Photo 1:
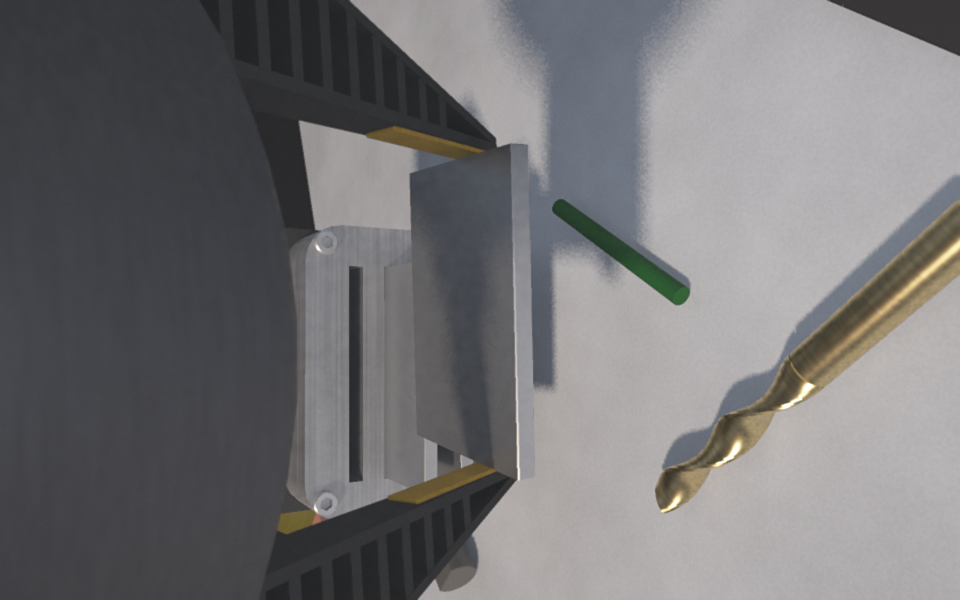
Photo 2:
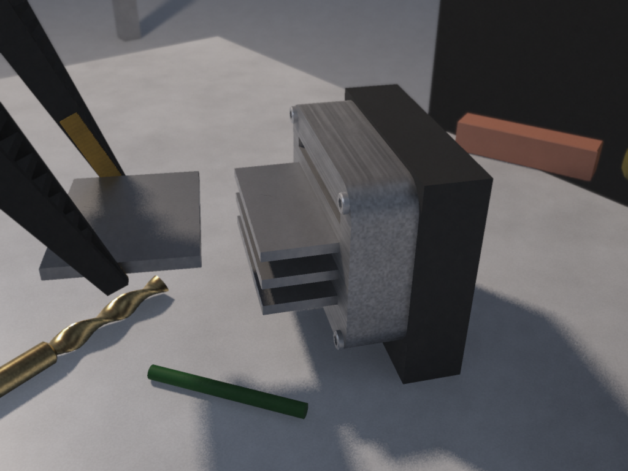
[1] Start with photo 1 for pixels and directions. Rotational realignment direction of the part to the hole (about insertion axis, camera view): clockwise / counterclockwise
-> clockwise

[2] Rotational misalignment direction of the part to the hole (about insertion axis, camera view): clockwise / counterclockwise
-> counterclockwise

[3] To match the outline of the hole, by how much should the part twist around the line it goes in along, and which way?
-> Clockwise, 4°.

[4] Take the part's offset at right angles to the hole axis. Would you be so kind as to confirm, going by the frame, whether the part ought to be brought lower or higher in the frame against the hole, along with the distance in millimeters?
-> Lower, 18.0 mm

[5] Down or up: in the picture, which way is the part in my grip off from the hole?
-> up

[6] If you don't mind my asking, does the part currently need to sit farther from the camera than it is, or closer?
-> farther

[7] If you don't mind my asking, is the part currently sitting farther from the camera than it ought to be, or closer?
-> closer

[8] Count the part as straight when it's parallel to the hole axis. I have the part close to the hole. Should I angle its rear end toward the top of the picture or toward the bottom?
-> Top

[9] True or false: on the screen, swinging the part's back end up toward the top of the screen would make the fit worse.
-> False
